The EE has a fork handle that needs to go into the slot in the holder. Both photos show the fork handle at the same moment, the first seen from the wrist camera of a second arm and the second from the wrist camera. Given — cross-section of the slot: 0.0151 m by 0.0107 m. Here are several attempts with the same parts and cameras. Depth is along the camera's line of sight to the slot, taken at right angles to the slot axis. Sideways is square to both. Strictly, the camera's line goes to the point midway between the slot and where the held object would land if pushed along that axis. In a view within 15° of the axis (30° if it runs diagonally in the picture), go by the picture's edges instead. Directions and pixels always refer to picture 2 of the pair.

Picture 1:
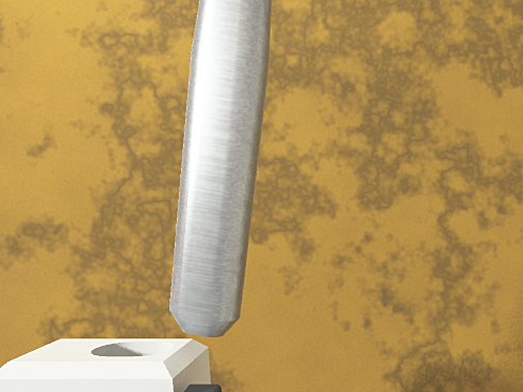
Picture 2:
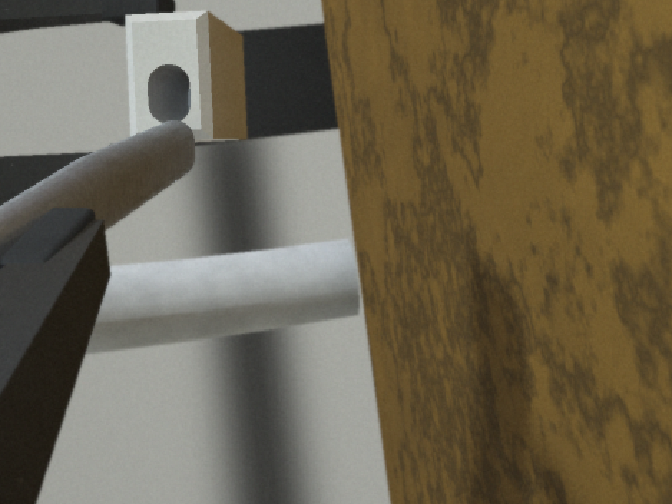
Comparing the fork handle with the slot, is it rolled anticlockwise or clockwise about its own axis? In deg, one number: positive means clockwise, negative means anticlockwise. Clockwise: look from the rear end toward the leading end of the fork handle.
4
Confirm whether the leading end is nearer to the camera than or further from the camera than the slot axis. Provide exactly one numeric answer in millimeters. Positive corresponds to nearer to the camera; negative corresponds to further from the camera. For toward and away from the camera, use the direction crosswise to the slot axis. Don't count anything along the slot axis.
5
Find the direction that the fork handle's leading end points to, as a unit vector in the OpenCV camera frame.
[0.01, -0.15, 0.99]
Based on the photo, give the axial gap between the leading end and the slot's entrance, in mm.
3

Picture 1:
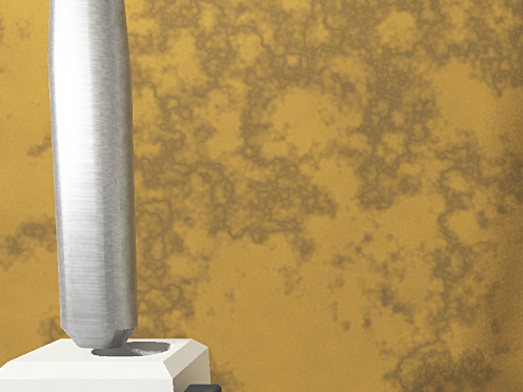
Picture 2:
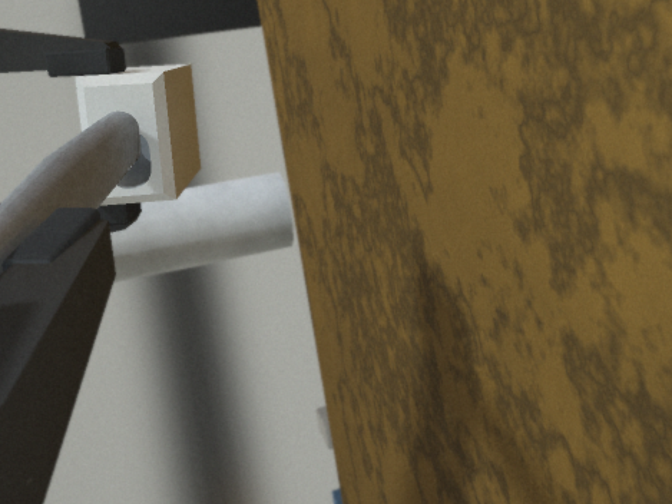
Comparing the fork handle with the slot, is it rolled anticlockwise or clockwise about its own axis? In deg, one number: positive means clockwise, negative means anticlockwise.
2
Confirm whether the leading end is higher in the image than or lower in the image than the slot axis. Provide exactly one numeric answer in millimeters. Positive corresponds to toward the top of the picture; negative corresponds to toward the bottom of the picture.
6
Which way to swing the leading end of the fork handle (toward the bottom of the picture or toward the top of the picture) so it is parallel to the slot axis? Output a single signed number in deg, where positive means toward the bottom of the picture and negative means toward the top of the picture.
2
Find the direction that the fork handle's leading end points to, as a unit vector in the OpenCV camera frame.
[-0.16, -0.18, 0.97]
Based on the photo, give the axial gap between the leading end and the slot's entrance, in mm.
1

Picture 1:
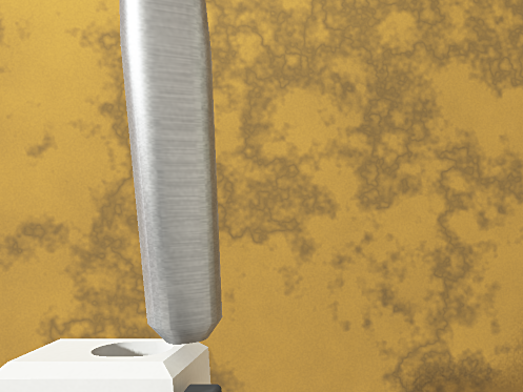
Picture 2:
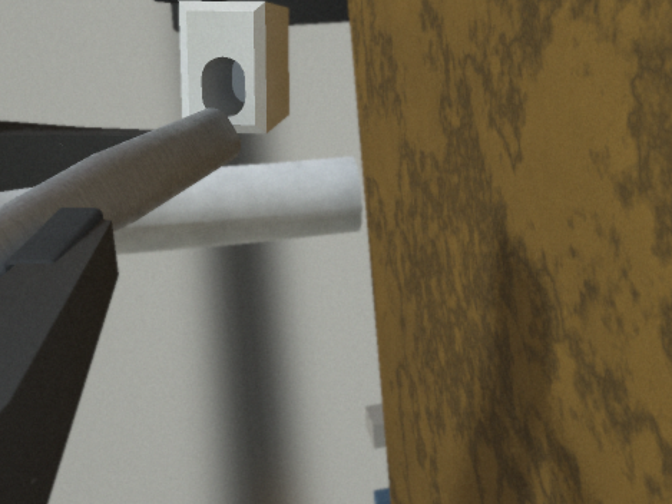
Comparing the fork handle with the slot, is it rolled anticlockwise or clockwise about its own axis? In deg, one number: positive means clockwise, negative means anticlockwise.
-31
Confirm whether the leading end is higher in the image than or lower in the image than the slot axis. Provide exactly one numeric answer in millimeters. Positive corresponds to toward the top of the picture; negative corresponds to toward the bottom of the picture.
-11
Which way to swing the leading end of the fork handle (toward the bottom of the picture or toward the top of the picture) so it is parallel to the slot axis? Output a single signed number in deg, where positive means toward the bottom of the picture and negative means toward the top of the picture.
3
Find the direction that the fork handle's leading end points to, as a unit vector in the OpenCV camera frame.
[0.16, -0.20, 0.97]
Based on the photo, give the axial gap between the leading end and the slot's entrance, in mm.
2

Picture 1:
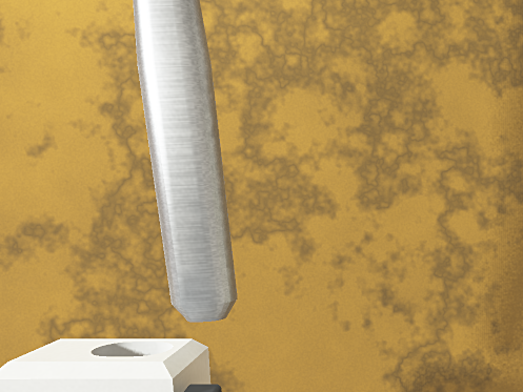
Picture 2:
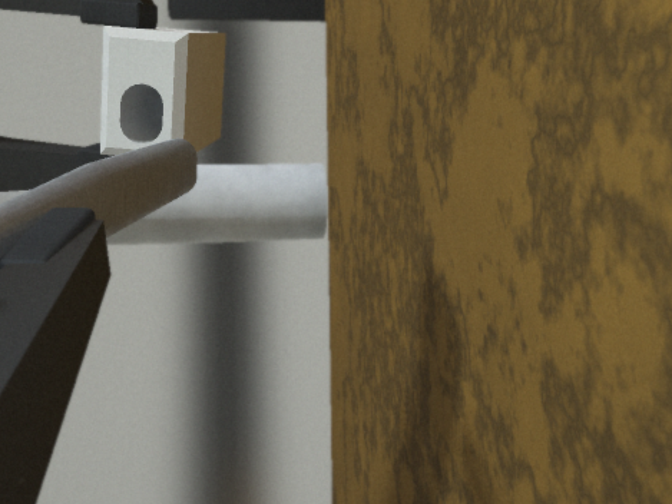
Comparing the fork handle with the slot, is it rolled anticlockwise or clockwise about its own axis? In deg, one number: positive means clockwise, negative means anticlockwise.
-3
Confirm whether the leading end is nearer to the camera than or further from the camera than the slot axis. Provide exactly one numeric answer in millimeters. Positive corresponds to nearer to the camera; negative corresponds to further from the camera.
5
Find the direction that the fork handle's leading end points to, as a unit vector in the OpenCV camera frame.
[0.02, -0.09, 1.00]
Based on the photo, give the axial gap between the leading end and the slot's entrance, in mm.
3
